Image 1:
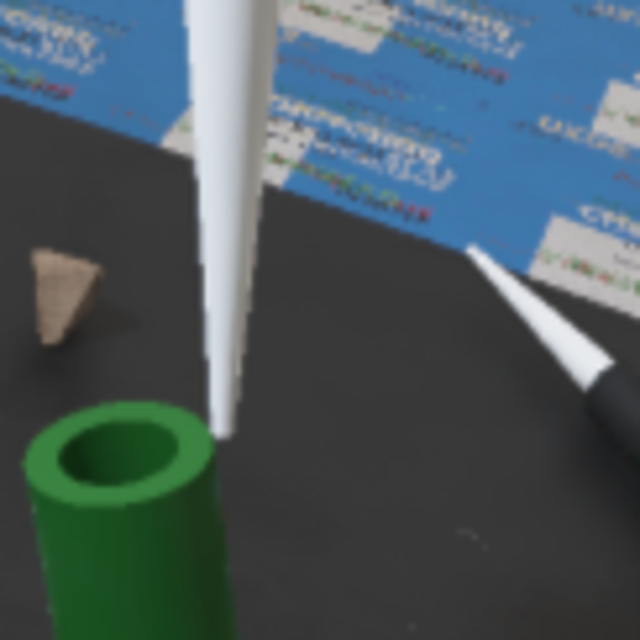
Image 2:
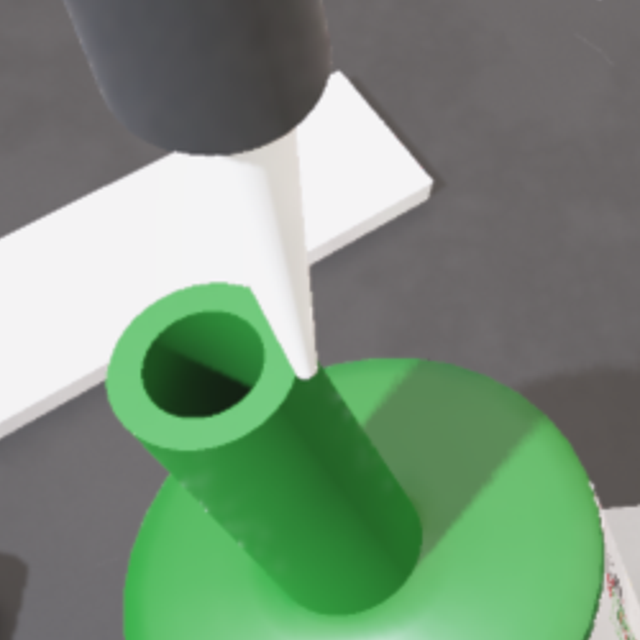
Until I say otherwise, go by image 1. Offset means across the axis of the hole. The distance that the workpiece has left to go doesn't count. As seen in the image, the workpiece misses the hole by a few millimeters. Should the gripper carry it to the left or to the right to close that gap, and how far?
To the left, 9.4 mm

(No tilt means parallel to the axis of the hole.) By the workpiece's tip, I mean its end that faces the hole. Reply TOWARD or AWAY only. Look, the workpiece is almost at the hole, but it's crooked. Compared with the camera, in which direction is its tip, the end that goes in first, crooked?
AWAY

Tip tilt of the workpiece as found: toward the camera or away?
As found, the tip is tilted 3.6° away from the camera.

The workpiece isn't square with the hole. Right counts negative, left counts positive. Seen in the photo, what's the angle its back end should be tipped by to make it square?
8.1°

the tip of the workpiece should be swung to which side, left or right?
right

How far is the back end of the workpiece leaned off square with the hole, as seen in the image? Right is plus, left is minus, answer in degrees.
8.1°

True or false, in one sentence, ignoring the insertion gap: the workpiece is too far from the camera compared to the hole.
False, it is not too far from the camera.

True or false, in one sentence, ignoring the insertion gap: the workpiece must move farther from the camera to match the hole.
True, it must move farther from the camera.
